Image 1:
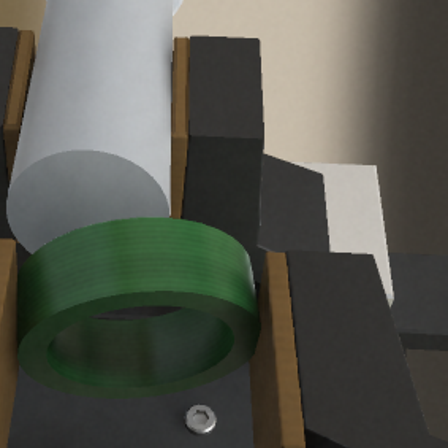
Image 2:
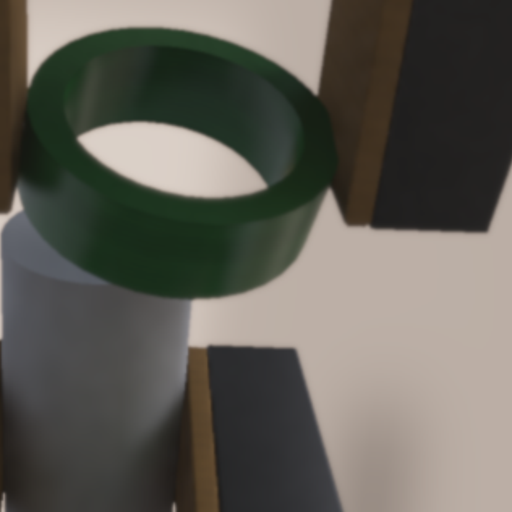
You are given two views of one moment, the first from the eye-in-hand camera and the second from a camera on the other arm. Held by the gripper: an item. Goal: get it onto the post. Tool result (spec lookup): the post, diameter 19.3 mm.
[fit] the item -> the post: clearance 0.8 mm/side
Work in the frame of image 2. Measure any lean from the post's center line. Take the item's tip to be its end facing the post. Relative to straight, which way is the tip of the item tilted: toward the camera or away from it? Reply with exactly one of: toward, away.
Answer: away

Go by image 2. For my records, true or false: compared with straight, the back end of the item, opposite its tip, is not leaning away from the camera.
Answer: True

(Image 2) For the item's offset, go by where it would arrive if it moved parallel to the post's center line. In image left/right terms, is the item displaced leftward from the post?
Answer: No

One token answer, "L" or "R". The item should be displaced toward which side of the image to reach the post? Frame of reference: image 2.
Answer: L

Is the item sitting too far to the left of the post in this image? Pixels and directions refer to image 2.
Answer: No

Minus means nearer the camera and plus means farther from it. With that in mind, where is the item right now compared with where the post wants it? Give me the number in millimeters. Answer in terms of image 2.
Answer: -4 mm

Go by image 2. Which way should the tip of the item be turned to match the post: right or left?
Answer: Right
